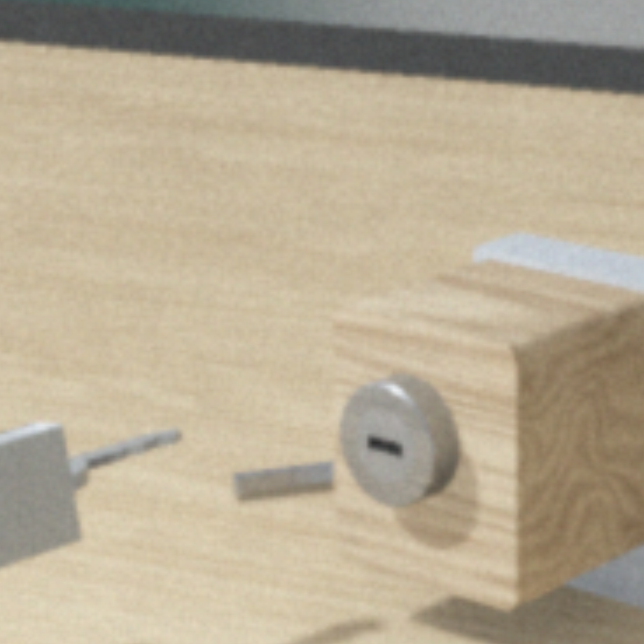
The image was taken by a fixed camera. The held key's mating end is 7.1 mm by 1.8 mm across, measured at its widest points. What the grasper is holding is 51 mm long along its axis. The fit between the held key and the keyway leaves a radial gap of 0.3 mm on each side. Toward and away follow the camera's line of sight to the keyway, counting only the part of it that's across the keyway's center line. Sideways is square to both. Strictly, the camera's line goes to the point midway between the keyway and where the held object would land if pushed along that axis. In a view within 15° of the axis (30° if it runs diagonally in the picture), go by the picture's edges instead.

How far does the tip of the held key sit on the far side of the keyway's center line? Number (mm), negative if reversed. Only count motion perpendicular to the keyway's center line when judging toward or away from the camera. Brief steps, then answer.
Tip at (177,434), keyway at (384,446)
Gap along the axis ≈ 17.6 mm
Pushed straight in, it lands at (248,409)
Its miss has a component of 116.6 px away from the camera
Scale that way ≈ 3.98 px/mm
Offset = 116.6 / 3.98 = 29.3 mm
Final answer: 29.3
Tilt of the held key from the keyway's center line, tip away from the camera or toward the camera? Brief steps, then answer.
Tip at (177,434)
20 mm back along its center line: (85,462)
If it were straight, that would be at (92,464)
The difference has a component of 7.1 px away from the camera
At about 3.85 px/mm, that's 7.1 / 3.85 = 1.8 mm
Its rear end leans asin(1.8 / 20) = 5° that way, so its tip points toward the camera
Final answer: Toward
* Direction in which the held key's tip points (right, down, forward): [0.70, -0.10, 0.70]
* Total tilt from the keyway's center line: 6°
